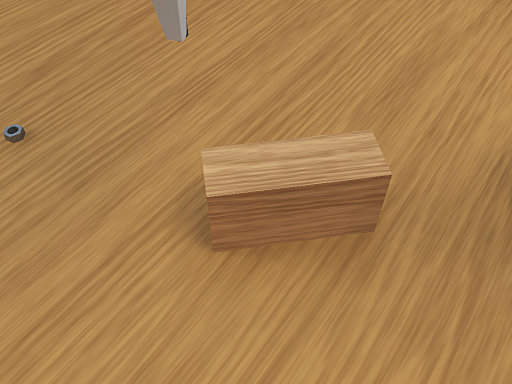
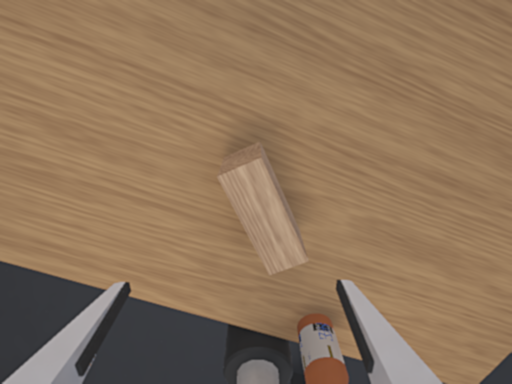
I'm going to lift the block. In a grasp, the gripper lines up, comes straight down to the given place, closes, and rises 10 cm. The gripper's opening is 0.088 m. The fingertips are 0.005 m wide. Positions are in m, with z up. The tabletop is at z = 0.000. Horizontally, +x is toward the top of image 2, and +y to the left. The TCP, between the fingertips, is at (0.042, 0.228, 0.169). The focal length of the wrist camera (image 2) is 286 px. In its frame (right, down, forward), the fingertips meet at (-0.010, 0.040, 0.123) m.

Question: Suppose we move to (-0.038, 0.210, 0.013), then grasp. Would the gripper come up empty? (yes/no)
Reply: yes

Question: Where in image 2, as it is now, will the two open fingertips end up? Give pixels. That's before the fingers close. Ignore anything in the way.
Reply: (221, 244) and (306, 243)

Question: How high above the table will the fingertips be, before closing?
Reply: 0.013 m

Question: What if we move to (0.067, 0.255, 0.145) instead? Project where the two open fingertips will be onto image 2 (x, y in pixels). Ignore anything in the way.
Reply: (85, 209) and (271, 207)

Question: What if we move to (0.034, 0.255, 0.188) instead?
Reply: (43, 340) and (277, 338)

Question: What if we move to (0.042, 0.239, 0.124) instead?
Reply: (143, 231) and (297, 229)

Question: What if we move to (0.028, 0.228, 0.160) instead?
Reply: (142, 298) and (328, 296)
